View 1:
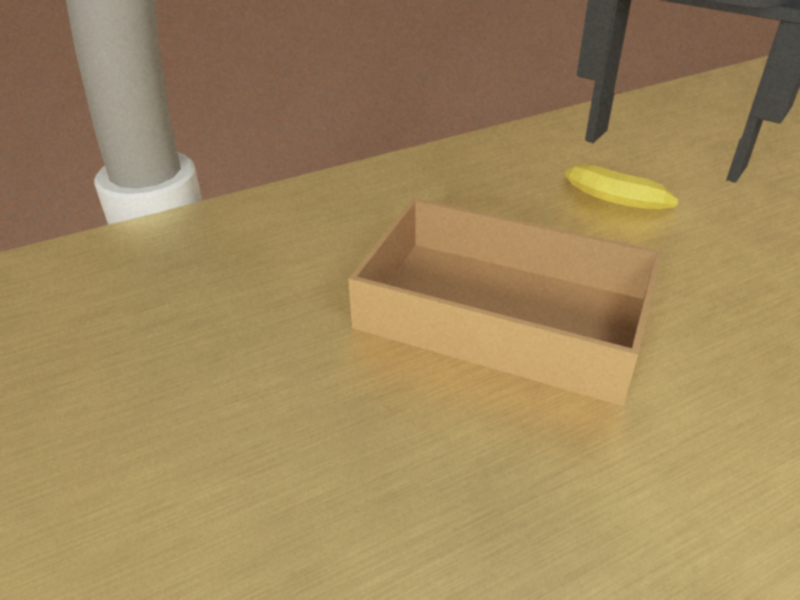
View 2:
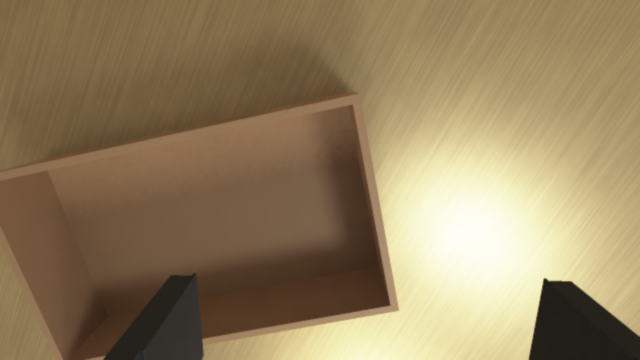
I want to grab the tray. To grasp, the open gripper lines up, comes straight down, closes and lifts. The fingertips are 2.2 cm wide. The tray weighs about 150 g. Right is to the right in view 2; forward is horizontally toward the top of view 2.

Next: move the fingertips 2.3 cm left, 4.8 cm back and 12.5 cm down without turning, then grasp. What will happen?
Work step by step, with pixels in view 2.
Open fingertips: (239, 255) and (367, 256)
Their height above the table: 1.4 cm
Way in: a finger hits the tray at (383, 266).
Answer: A finger hits the tray on the way in.
